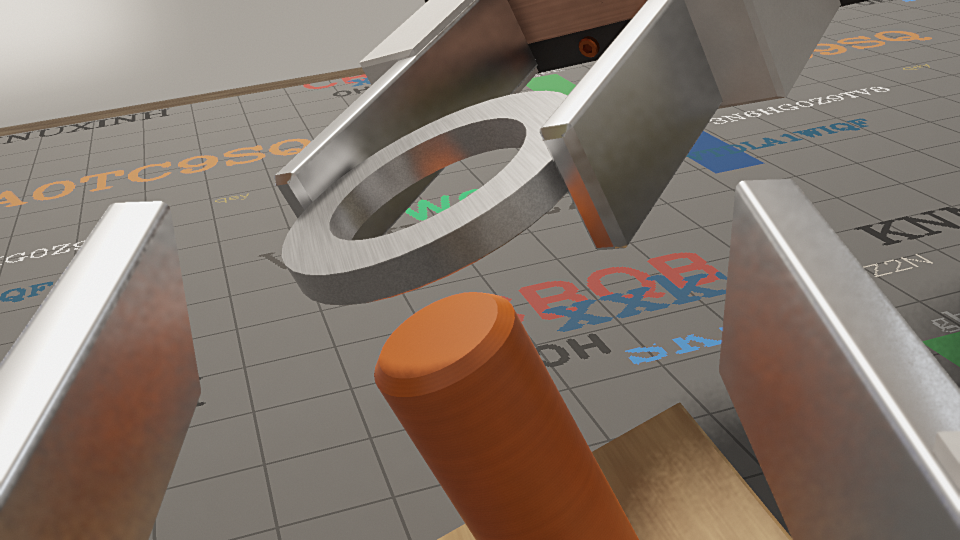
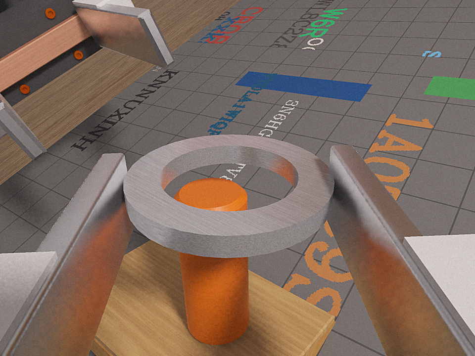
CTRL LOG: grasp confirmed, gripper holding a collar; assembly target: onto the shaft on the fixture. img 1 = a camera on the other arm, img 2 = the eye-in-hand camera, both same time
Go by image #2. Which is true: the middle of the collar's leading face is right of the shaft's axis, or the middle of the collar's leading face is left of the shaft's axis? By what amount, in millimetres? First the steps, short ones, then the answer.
Leading end at (229, 192), shaft at (210, 191)
Gap along the axis ≈ 10.8 mm
Pushed straight on, it lands at (230, 225)
Its miss has a component of 18.7 px right
Scale that way ≈ 3.19 px/mm
Offset = 18.7 / 3.19 = 5.9 mm
=> 5.9 mm right
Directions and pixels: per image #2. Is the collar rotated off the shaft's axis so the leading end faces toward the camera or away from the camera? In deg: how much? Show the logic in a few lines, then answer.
Leading end at (229, 192)
10 mm back along its center line: (229, 160)
If it were straight, that would be at (228, 160)
The difference has a component of 0.4 px toward the camera
At about 1.56 px/mm, that's 0.4 / 1.56 = 0.3 mm
Its rear end leans asin(0.3 / 10) = 2° that way, so its leading end points away from the camera
=> 2° away
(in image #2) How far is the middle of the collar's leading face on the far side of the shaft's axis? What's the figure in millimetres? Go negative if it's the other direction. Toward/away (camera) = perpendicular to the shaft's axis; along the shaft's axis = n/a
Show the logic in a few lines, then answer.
Image #2: leading end at (229, 192), shaft at (210, 191)
Image #1: leading end at (442, 206), shaft at (437, 333)
Let g be the gap along the axis, d the offset away from image #2's camera, and s the offset to the right in image #2
s ≈ 5.9 mm
In image #2 it looks -0.7 mm out along the axis: 0.88 g + 0.48 d - 0.01 s = -0.7
In image #1 it looks 18.2 mm out along the axis: 0.88 g - 0.31 d + 0.35 s = 18.2
Solving: g = 10.9 mm, d = -21.2 mm
=> -21.2
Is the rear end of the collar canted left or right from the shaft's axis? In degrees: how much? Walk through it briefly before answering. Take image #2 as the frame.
Leading end at (229, 192)
10 mm back along its center line: (229, 160)
If it were straight, that would be at (228, 160)
The difference has a component of 0.8 px right
At about 3.77 px/mm, that's 0.8 / 3.77 = 0.2 mm
Its rear end leans asin(0.2 / 10) = 1° that way, so its leading end points left
=> 1° right
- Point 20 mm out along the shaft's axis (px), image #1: (378, 232)
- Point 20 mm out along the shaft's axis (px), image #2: (206, 136)
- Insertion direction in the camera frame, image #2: [0.02, 0.89, 0.45]
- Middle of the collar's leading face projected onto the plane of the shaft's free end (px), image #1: (470, 256)
